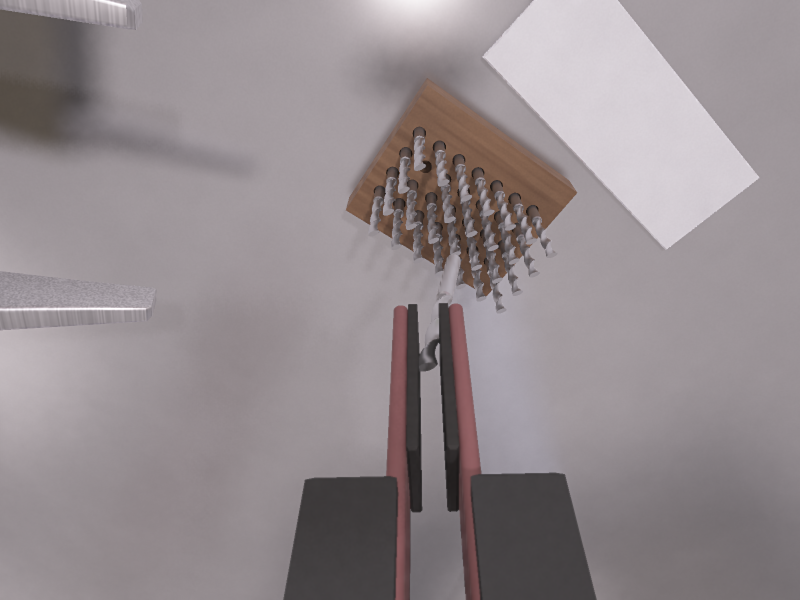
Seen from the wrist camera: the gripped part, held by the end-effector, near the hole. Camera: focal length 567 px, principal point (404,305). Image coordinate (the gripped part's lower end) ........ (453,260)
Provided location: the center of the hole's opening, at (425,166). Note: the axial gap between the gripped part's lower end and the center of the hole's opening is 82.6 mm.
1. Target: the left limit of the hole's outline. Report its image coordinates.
(418,167)
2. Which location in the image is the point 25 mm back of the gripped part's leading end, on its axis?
(443,299)
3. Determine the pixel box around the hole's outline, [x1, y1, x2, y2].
[418, 160, 432, 173]
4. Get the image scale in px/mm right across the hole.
2.4
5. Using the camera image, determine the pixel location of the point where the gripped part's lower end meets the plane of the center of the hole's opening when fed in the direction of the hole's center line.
(442,167)
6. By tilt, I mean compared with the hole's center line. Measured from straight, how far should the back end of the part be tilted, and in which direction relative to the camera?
5°, away from the camera
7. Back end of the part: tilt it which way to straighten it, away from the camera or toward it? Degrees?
Away from the camera, 5°
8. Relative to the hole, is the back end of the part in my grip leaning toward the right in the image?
No
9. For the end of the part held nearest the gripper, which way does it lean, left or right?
left
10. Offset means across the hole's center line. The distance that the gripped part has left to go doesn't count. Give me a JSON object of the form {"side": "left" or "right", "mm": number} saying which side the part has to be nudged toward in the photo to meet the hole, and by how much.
{"side": "left", "mm": 6.9}
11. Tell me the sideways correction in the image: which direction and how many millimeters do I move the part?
Left, 6.9 mm
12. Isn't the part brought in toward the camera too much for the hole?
No
